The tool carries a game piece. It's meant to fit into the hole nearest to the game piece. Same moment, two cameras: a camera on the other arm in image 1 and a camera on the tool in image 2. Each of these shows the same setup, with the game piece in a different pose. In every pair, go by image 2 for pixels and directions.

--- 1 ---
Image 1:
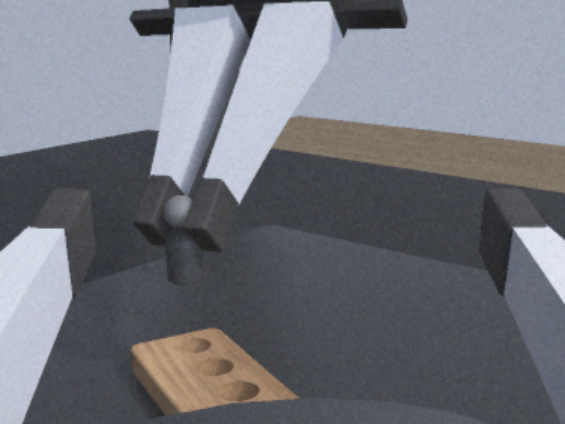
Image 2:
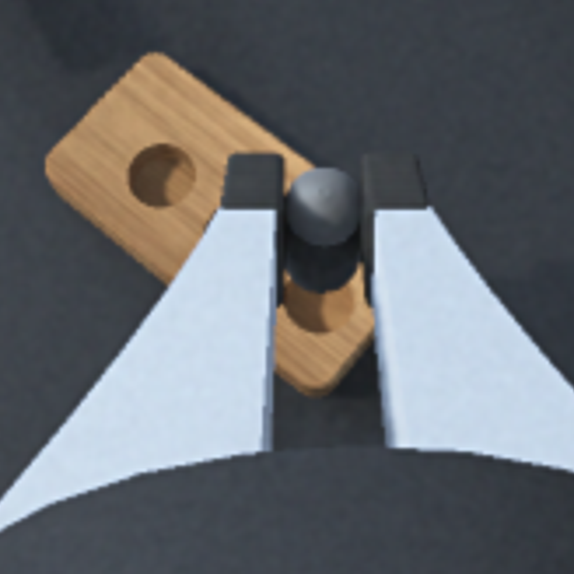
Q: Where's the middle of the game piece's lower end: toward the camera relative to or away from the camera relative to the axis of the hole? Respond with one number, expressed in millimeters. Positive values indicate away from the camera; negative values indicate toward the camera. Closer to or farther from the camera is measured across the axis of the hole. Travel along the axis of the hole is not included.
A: 0.0

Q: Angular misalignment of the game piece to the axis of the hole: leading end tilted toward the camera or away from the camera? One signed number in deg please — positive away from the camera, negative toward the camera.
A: 0

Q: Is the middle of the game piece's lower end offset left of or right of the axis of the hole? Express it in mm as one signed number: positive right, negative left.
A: 0.0

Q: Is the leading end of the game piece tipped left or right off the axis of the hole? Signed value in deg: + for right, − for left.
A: 0

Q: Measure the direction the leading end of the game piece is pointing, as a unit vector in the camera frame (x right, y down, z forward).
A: [0.00, 0.42, 0.91]

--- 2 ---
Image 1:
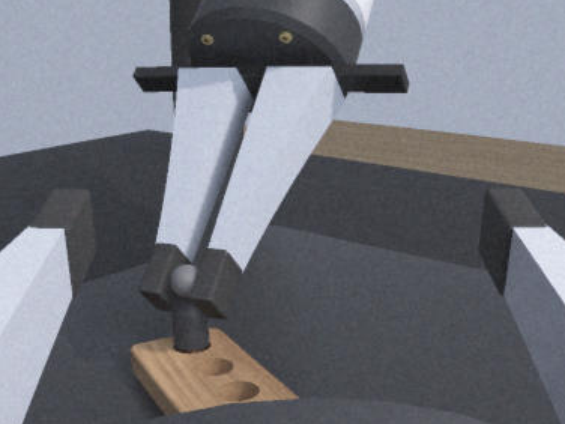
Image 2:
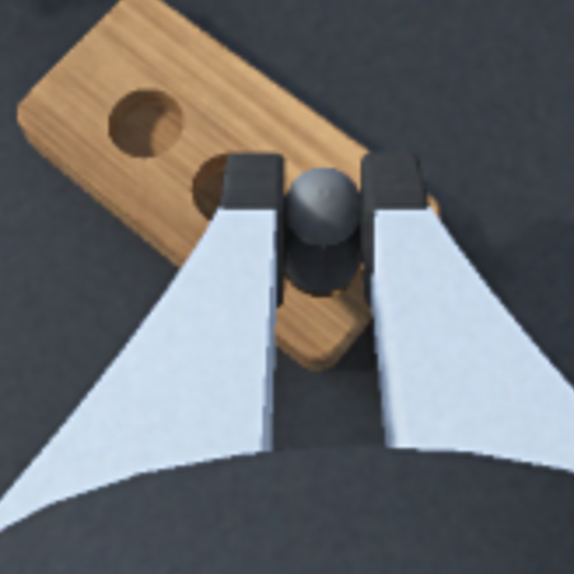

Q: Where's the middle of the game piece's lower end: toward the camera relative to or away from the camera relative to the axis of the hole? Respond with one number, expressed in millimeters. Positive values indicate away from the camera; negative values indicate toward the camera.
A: 0.0

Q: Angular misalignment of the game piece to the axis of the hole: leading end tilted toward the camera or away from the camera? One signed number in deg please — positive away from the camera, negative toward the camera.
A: 0

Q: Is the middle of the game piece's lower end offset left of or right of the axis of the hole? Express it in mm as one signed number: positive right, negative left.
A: 0.0

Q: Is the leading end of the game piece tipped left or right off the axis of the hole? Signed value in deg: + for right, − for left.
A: 0

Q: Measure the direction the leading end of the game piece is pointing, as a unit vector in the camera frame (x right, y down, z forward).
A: [0.00, 0.43, 0.91]
